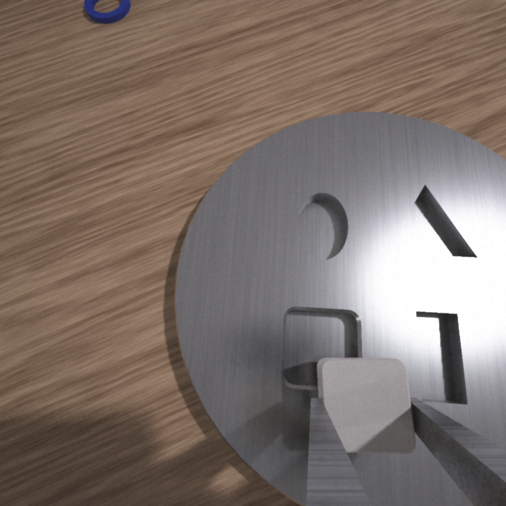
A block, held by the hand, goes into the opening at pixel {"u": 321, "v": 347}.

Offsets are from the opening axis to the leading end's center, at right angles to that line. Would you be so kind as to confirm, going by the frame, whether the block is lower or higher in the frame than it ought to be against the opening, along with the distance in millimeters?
Lower, 20 mm

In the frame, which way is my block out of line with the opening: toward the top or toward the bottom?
bottom

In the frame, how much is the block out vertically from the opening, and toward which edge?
20 mm, toward the bottom edge

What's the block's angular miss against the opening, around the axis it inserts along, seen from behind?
4 degrees counterclockwise

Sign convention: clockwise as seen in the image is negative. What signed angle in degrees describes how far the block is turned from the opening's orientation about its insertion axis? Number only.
4

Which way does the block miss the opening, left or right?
right

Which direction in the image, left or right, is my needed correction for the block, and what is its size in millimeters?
Left, 13 mm

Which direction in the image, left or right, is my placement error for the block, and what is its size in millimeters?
Right, 13 mm

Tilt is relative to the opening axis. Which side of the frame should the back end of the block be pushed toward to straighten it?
Right

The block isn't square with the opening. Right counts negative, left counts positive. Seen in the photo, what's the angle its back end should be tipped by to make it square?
-5°

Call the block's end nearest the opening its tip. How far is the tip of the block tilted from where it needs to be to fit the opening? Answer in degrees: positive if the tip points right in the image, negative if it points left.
+5°
